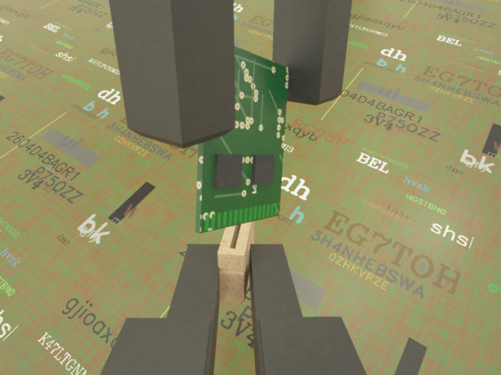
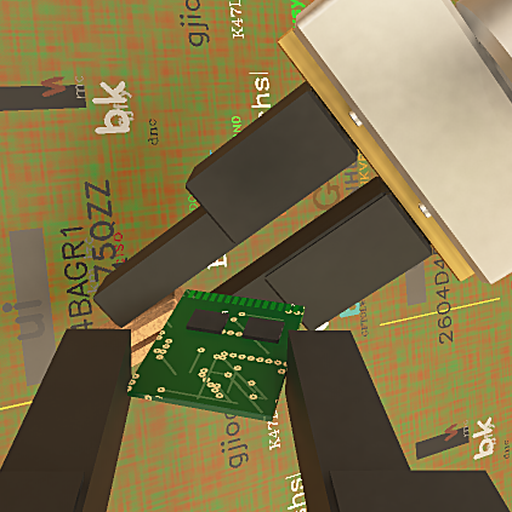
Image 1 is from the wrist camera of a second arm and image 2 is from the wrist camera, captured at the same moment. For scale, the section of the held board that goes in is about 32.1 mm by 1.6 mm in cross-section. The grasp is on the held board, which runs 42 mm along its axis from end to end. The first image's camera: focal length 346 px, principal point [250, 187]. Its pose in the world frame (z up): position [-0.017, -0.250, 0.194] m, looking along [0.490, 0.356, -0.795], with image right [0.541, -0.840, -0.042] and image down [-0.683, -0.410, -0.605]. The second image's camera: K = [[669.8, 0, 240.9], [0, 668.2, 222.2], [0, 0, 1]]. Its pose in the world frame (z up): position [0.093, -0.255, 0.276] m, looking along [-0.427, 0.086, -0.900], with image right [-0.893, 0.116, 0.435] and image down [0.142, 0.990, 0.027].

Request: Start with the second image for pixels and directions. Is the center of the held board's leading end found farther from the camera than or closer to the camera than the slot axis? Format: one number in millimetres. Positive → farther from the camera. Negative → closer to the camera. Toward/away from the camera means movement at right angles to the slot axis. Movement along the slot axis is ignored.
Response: -35
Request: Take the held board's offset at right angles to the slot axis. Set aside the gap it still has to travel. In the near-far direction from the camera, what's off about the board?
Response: It's too near the camera.
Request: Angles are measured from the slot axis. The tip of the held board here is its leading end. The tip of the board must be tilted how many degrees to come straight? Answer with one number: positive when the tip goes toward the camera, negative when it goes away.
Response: -11°
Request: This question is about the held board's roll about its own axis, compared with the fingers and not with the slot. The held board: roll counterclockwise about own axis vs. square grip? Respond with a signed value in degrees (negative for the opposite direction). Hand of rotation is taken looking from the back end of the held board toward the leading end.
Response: 1
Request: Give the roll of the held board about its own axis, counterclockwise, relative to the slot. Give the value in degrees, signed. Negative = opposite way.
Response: -32
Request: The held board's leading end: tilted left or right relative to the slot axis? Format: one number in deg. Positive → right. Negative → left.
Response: 15
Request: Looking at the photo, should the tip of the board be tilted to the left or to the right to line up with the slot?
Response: To the left.
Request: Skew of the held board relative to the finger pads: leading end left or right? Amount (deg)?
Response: right, 16°
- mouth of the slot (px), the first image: [238, 225]
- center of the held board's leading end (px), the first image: [243, 222]
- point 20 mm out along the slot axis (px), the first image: [237, 182]
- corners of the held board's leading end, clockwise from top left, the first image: [195, 232], [275, 214], [279, 215], [200, 233]
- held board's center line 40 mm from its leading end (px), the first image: [251, 63]
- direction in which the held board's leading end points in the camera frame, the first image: [-0.05, 0.99, 0.12]
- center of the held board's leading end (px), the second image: [244, 299]
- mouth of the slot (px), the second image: [127, 352]
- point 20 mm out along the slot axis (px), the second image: [119, 385]
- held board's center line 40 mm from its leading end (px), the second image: [199, 399]
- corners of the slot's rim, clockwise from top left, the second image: [83, 374], [169, 325], [172, 330], [86, 379]
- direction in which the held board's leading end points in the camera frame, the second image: [0.24, -0.43, 0.87]
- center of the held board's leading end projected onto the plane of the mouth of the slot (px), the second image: [240, 260]
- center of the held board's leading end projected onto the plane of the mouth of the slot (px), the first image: [243, 309]
